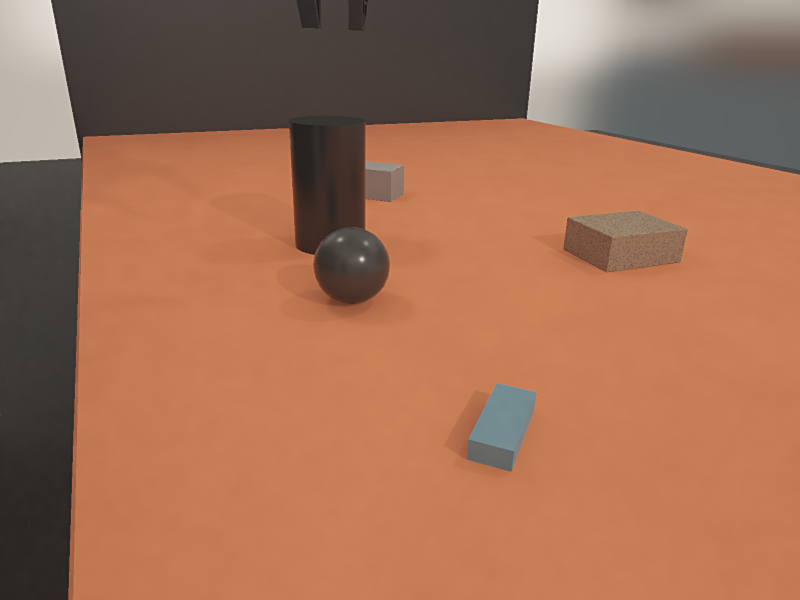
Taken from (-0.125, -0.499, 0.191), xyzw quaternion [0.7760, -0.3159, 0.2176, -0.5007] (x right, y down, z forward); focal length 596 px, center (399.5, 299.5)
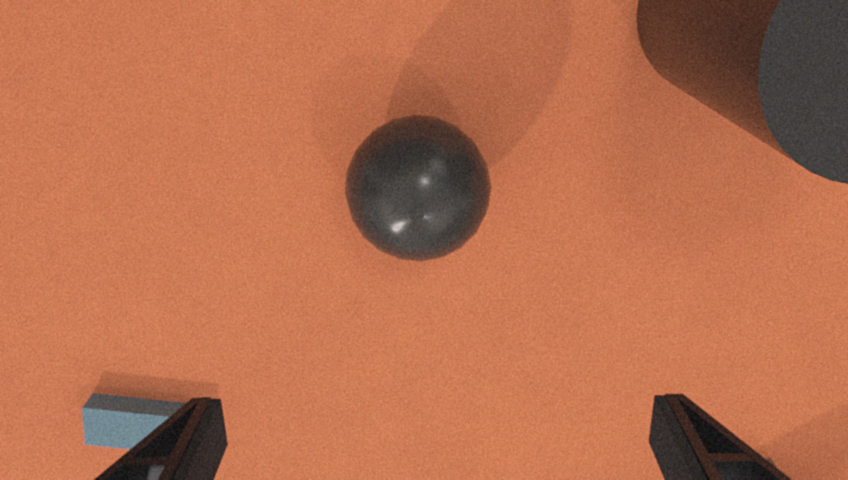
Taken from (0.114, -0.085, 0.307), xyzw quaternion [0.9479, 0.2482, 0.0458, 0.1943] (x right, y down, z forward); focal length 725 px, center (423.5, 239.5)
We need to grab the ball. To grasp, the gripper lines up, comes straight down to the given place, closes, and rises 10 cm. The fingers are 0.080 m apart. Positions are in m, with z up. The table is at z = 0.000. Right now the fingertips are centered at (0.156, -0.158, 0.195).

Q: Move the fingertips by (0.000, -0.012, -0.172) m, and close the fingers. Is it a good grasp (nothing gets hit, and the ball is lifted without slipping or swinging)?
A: Yes.

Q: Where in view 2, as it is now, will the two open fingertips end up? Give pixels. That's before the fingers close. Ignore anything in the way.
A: (323, 183) and (517, 180)

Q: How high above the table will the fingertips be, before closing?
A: 0.023 m

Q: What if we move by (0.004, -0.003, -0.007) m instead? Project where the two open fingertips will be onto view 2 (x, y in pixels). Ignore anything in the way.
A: (245, 415) and (645, 413)
